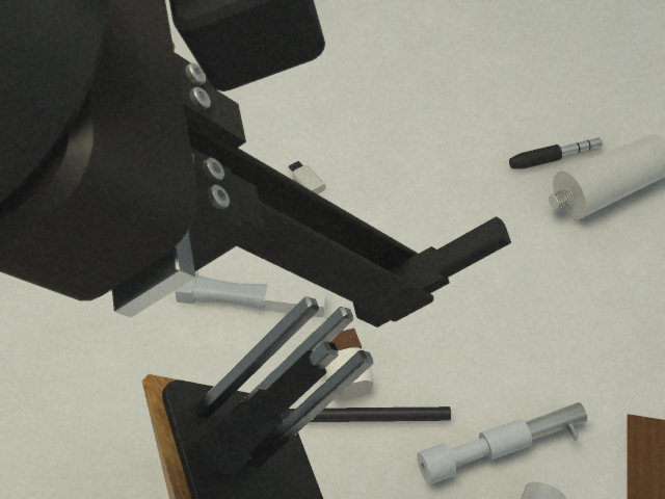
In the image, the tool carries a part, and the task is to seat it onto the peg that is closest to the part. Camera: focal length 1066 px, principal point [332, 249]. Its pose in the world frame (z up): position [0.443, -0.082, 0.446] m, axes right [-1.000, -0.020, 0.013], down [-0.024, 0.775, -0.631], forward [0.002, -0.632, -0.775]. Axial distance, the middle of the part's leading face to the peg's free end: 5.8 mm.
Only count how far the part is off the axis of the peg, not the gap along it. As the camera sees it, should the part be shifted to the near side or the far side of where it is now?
the far side
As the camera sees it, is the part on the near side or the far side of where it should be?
the near side
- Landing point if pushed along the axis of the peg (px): [351, 318]
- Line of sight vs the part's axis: 64°
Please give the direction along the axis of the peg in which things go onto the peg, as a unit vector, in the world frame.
[0.62, 0.24, -0.75]
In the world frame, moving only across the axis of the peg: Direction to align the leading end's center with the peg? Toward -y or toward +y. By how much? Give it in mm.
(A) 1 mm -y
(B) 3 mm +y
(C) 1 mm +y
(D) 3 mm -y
D
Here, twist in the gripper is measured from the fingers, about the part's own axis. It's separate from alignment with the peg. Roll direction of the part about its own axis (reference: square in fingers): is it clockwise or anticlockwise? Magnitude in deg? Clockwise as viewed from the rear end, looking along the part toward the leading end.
0°
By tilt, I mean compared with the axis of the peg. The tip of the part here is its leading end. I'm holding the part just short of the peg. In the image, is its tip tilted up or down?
Up
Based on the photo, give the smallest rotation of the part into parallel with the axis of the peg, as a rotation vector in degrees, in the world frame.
[4, 10, 7]
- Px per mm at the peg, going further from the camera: 1.4
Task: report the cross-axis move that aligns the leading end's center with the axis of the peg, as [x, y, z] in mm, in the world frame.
[1.0, -2.9, -0.1]
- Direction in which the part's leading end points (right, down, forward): [-0.78, 0.46, 0.43]
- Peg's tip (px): [348, 311]
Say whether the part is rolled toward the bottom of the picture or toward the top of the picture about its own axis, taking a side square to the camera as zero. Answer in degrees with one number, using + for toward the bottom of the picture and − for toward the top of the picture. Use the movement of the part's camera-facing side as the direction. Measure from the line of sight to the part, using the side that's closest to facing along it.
-31
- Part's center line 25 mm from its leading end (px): [425, 272]
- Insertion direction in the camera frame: [-0.64, 0.64, 0.43]
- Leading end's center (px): [363, 307]
